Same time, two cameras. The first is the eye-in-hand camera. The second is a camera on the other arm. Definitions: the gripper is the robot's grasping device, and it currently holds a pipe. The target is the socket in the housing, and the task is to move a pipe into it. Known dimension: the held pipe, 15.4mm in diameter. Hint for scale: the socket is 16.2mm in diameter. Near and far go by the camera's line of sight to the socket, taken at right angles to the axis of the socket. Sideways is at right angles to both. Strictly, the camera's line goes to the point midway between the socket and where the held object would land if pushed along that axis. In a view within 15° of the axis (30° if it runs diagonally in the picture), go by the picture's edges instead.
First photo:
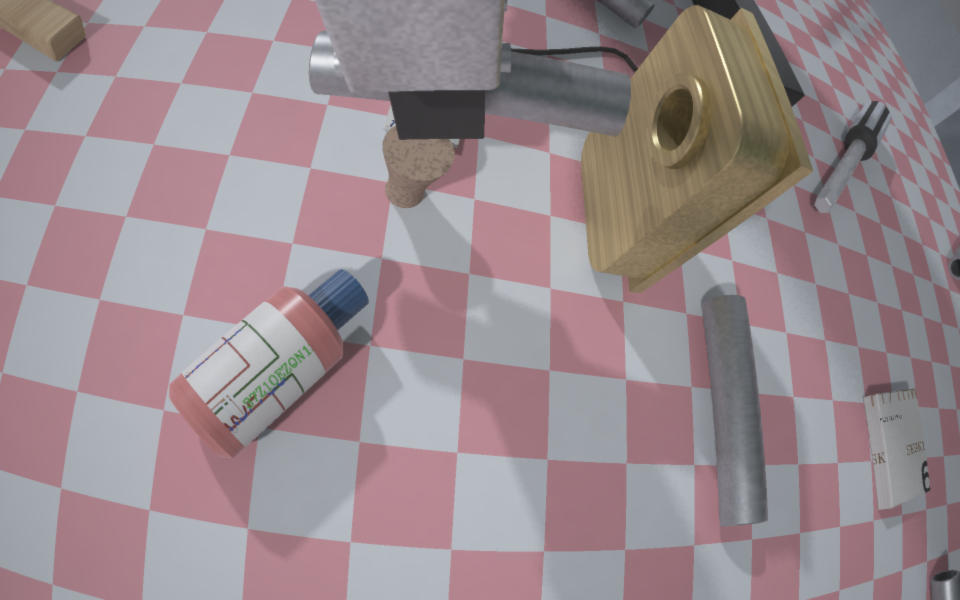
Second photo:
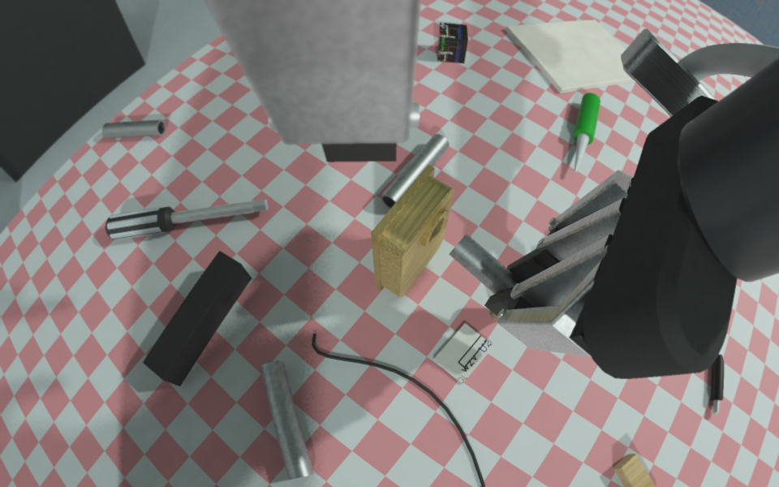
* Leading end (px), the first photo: (620, 105)
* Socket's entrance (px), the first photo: (671, 118)
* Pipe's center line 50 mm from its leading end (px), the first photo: (409, 70)
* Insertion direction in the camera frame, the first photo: [0.96, 0.12, 0.26]
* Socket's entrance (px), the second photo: (437, 229)
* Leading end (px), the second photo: (457, 243)
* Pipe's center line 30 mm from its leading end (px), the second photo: (497, 278)
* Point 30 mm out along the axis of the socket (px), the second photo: (483, 257)
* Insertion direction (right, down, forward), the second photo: [-0.82, -0.51, 0.27]
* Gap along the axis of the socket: 13.8 mm
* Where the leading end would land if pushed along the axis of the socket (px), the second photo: (437, 231)
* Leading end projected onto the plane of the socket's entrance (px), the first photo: (668, 120)
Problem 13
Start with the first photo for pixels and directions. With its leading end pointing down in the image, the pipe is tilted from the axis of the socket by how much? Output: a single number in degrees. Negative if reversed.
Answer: -4
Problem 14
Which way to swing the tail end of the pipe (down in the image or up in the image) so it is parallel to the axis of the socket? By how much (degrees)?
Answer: Up, 4°
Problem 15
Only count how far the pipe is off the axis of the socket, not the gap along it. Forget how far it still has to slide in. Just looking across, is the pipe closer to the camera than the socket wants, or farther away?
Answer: farther away
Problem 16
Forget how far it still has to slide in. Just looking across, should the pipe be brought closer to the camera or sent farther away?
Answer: closer
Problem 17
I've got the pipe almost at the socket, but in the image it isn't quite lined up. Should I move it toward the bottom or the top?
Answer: top
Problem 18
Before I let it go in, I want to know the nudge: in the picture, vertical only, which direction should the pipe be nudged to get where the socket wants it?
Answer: Up
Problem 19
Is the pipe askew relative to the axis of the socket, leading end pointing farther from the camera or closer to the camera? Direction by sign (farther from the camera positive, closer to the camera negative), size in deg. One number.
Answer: -11
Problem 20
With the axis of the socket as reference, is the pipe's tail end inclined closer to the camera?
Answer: No
